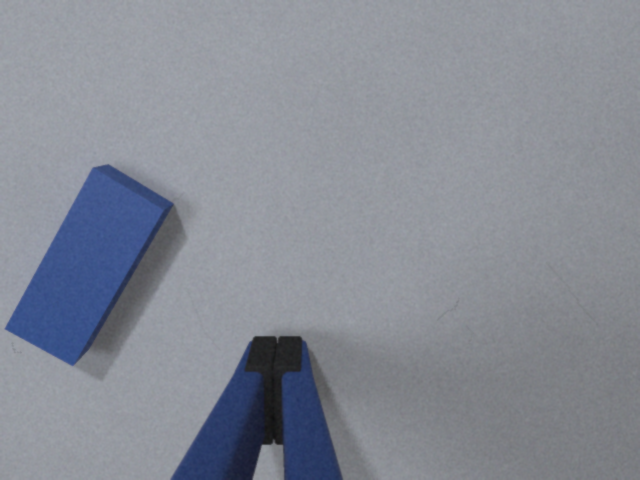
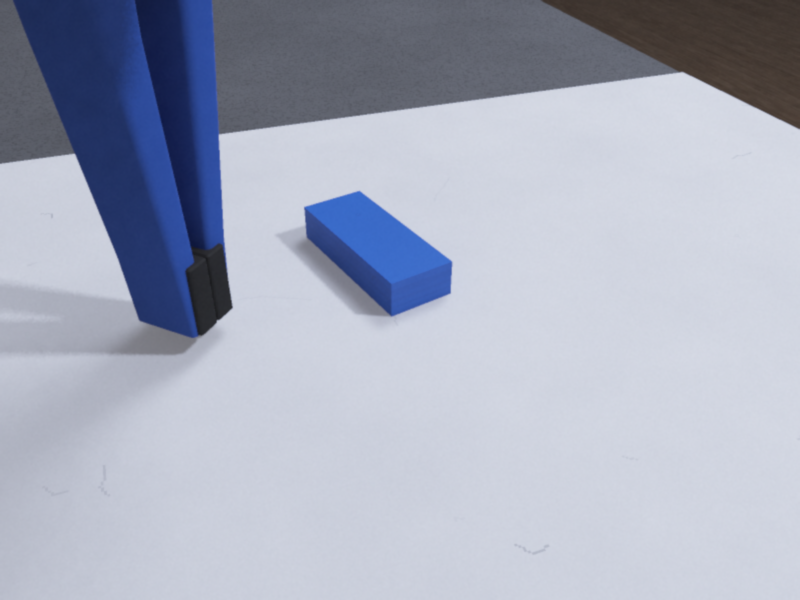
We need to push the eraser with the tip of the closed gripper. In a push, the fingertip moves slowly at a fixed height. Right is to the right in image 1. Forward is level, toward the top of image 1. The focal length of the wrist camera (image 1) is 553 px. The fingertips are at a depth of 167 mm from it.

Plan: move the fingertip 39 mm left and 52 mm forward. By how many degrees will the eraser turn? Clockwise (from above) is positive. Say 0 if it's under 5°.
-31
